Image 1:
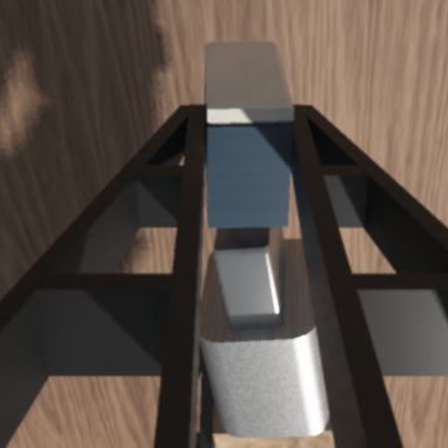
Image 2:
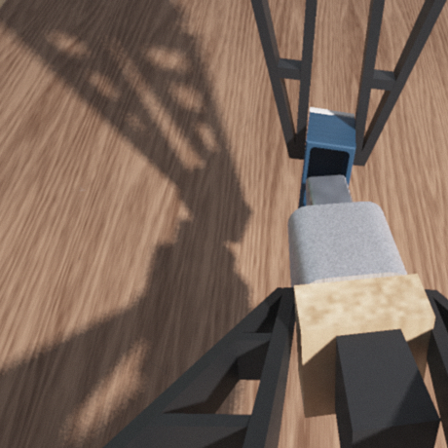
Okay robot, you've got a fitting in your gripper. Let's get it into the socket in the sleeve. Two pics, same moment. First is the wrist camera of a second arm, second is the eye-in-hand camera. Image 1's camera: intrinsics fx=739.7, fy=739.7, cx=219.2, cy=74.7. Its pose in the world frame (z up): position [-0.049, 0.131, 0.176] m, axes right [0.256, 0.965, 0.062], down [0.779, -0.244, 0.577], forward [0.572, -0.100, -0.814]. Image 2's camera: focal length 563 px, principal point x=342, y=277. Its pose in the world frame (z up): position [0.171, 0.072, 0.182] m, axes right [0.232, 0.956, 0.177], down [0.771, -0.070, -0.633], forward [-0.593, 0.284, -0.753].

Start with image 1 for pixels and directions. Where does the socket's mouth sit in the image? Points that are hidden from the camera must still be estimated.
x=243, y=185
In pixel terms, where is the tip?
x=244, y=212
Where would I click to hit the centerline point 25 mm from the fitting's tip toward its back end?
x=262, y=306
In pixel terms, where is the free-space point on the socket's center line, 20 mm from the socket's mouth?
x=241, y=269
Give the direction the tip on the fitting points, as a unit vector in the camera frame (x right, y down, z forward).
[-0.17, -0.89, -0.43]
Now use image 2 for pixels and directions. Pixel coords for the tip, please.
x=325, y=210
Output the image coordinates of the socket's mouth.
x=324, y=186
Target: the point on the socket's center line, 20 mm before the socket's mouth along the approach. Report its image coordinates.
x=322, y=224
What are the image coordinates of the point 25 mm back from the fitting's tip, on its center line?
x=339, y=265
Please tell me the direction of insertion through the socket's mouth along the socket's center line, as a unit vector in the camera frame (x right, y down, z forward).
[0.00, -0.64, 0.77]
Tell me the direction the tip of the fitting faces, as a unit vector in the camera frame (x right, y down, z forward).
[-0.17, -0.65, 0.74]
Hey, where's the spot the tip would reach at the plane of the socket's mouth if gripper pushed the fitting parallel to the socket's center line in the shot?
x=325, y=195
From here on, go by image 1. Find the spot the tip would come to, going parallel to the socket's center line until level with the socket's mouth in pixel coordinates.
x=245, y=177
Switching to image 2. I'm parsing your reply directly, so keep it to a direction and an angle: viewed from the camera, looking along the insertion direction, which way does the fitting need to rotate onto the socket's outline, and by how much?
clockwise 8°
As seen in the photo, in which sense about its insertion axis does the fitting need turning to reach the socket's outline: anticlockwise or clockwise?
clockwise
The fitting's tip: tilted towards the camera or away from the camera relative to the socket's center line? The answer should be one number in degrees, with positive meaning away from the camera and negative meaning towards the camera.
-1
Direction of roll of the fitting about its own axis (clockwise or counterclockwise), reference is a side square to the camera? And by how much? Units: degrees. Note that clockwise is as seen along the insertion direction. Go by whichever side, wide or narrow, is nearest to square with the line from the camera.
12 degrees clockwise
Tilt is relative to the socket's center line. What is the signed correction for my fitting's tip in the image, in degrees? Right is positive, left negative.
10°
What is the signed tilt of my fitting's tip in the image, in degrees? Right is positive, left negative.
-10°
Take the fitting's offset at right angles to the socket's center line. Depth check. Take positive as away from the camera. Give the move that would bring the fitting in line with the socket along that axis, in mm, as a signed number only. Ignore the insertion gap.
-3
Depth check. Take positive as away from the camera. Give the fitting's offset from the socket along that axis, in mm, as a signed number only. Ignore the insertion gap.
+3
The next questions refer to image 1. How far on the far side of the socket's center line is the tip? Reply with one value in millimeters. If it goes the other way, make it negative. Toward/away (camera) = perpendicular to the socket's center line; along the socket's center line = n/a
3
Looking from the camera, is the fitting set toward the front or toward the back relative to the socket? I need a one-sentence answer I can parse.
It is set toward the back.
